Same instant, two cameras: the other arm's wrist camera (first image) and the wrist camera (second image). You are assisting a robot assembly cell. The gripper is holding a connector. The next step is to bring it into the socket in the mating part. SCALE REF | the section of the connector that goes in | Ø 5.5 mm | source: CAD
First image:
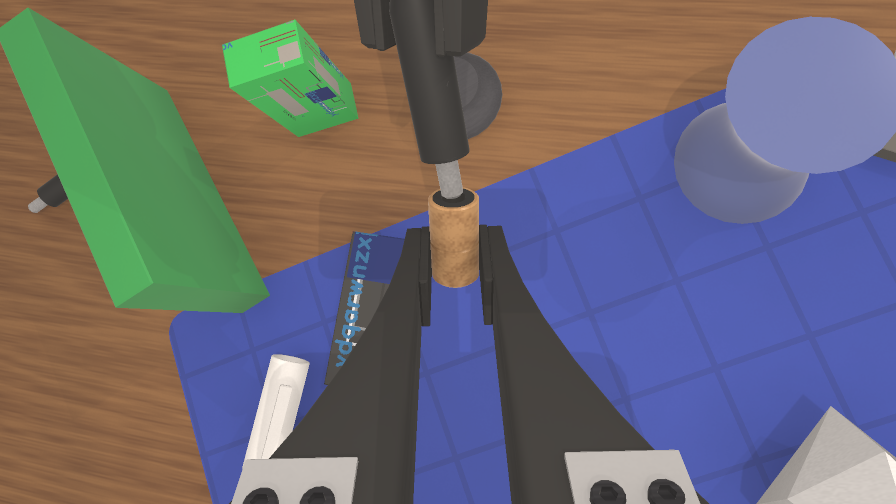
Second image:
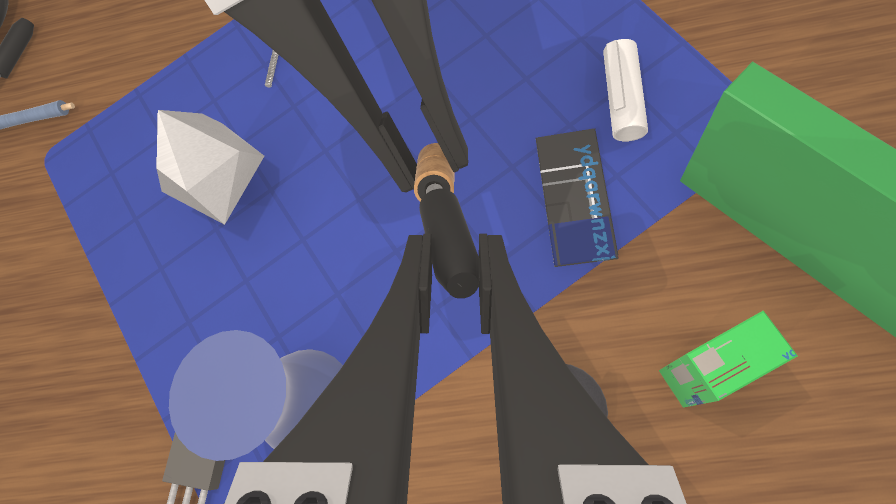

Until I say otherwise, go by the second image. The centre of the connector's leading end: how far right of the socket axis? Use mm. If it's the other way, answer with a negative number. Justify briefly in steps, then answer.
Leading end at [434, 190], socket at [433, 189]
Gap along the axis ≈ 0.5 mm
Pushed straight in, it lands at [434, 189]
Its miss has a component of 0.3 px right
Scale that way ≈ 3.14 px/mm
Offset = 0.3 / 3.14 = 0.1 mm
So: +0.1

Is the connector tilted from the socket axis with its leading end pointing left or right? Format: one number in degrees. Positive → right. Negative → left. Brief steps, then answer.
Leading end at [434, 190]
50 mm back along its center line: [461, 281]
If it were straight, that would be at [427, 282]
The difference has a component of 33.4 px right
At about 4.07 px/mm, that's 33.4 / 4.07 = 8.2 mm
Its rear end leans asin(8.2 / 50) = 9° that way, so its leading end points left
So: -9
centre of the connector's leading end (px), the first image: [452, 195]
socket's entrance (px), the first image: [453, 197]
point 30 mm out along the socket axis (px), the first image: [450, 78]
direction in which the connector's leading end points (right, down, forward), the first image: [0.18, 0.87, 0.47]
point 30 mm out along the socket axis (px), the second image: [430, 238]
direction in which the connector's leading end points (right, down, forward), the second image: [-0.15, -0.53, 0.84]
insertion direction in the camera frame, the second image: [0.02, -0.53, 0.85]
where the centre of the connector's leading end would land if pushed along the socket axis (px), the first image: [452, 197]

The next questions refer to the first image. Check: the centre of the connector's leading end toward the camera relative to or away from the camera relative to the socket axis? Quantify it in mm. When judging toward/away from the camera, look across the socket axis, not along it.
0.0 mm
